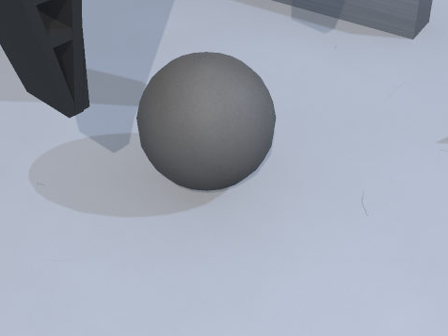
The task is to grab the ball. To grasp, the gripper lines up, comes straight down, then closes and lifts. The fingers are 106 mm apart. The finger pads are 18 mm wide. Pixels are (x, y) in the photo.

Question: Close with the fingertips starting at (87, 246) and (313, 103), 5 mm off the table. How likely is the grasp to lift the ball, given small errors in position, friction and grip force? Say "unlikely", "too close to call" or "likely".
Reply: likely
